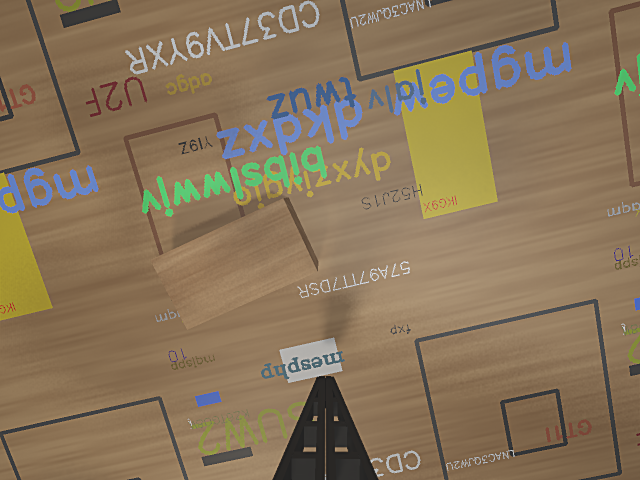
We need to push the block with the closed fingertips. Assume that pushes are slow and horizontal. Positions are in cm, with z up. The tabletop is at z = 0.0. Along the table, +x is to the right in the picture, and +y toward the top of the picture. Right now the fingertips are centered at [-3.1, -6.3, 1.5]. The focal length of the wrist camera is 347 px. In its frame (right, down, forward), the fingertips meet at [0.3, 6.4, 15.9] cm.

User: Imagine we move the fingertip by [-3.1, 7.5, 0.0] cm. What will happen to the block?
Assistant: It slides, and turns counterclockwise by about 50° (seen from above).

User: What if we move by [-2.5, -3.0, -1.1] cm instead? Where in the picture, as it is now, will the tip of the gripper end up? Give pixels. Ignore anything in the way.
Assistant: [276, 424]

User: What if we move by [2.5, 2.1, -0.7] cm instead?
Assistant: [378, 331]

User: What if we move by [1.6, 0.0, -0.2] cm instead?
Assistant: [359, 378]
